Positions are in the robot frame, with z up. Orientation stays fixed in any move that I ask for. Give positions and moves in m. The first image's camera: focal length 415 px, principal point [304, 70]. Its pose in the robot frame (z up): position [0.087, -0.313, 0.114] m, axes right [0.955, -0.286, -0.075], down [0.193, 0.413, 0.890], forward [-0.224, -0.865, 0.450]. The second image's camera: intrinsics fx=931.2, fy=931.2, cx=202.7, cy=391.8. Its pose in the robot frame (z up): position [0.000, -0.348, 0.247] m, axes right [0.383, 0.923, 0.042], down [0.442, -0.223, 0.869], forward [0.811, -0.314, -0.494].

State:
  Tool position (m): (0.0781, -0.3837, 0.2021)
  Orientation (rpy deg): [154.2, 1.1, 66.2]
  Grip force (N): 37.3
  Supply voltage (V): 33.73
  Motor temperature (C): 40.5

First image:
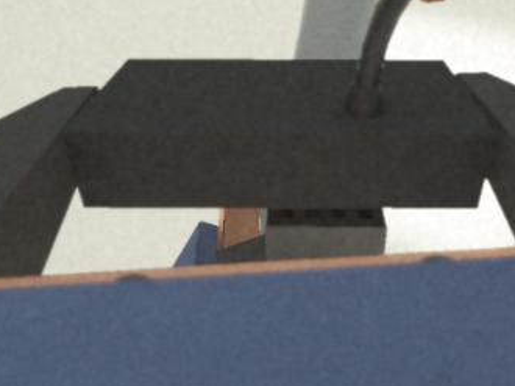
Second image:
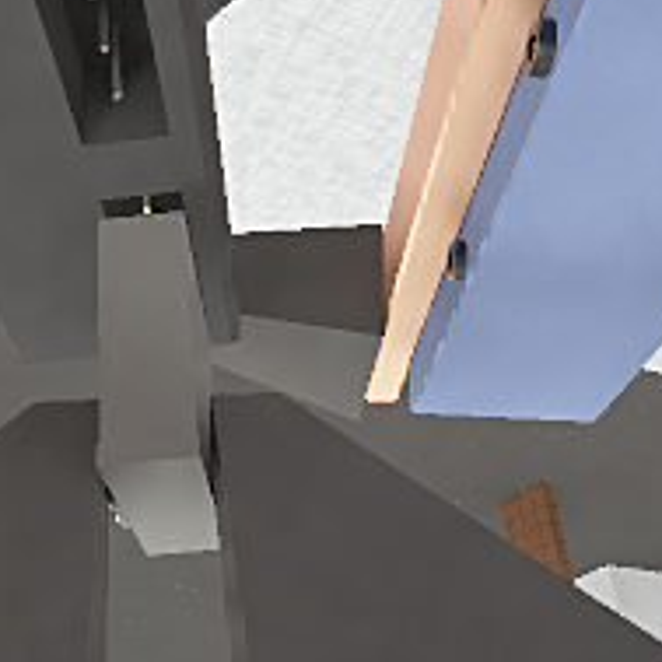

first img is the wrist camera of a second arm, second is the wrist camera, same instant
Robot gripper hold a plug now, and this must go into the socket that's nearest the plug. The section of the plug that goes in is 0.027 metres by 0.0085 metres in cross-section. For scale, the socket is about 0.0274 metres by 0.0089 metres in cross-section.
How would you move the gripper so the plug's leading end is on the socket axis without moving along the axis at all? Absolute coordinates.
(0.0847, -0.3866, 0.2016)
